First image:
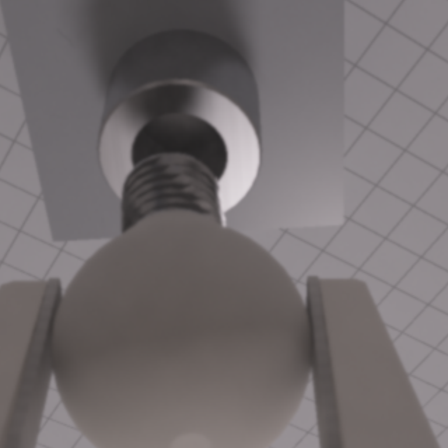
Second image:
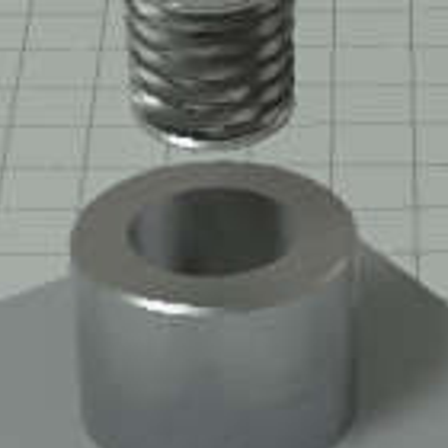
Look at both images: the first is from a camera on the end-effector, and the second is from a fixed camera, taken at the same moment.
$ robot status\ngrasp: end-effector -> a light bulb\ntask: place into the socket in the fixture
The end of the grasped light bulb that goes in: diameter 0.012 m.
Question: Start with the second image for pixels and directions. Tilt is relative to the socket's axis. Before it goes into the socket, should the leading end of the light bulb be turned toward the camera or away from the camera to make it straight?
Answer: toward
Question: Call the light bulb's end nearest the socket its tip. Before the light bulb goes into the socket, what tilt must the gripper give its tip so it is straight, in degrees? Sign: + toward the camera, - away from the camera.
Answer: +5.4°
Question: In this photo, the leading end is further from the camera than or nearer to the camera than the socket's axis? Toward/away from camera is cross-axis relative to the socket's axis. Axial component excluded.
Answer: Further
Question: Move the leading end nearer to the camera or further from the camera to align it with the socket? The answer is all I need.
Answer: Nearer
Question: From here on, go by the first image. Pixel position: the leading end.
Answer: [170, 192]
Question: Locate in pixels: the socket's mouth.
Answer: [179, 156]
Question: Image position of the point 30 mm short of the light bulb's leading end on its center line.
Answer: [184, 369]
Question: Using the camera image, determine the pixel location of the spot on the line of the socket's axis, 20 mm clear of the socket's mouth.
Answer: [173, 248]
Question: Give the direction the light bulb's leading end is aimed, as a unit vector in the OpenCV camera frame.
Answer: [-0.10, -0.66, 0.74]
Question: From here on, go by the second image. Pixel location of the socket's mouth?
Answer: [213, 231]
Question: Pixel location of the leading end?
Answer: [212, 107]
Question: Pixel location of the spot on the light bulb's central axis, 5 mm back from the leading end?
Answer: [210, 46]
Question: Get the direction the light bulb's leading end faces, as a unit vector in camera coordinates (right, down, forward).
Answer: [0.03, 0.68, 0.73]
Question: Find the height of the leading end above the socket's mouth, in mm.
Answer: 9.4 mm
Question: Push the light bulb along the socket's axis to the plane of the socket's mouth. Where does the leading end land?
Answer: [216, 224]
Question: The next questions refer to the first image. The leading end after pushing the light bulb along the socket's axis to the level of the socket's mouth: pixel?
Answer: [173, 152]
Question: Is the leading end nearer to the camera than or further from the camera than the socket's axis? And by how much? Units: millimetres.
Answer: Nearer, 0.6 mm
